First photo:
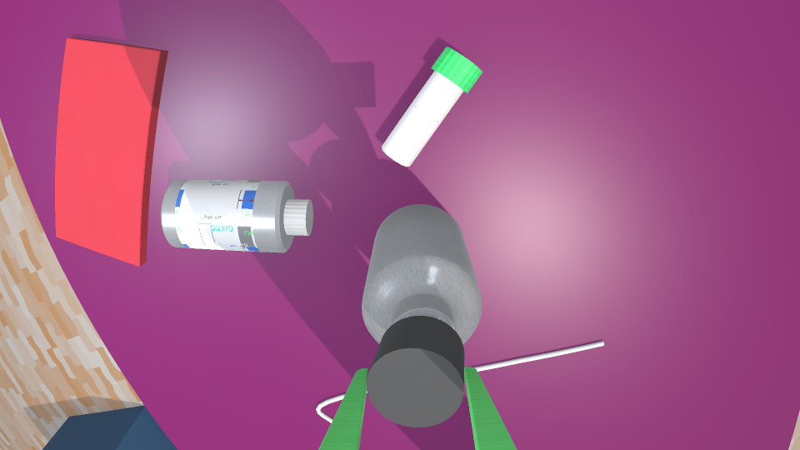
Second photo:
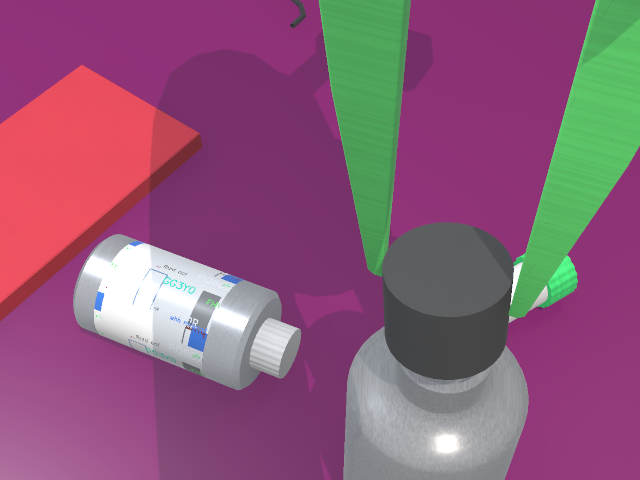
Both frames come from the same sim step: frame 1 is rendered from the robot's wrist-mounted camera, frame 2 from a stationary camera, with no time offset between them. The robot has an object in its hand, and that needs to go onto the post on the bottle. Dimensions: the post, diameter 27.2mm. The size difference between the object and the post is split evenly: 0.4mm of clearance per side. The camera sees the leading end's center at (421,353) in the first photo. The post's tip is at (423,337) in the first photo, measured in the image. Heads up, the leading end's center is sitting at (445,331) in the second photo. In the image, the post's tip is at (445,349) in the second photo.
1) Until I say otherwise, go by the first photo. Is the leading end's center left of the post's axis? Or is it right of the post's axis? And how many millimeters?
0.8 mm left

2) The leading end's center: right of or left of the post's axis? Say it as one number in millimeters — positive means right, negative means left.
-0.8

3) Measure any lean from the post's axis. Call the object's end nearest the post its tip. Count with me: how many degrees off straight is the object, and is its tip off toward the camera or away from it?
5 degrees, away from the camera.

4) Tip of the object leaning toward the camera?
No

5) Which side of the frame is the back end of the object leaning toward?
Left

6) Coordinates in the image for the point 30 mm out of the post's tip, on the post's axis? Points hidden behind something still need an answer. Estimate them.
(424,384)

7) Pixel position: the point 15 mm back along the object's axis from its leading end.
(417,374)

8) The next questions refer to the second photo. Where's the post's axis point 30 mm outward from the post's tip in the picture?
(457,286)

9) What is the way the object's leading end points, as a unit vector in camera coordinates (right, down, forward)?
[0.07, 0.71, 0.71]

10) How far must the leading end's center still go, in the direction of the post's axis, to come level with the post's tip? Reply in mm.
9.9 mm

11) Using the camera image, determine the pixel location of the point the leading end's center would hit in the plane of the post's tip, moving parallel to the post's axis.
(441,351)

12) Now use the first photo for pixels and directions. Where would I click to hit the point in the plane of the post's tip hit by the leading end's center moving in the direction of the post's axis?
(421,339)
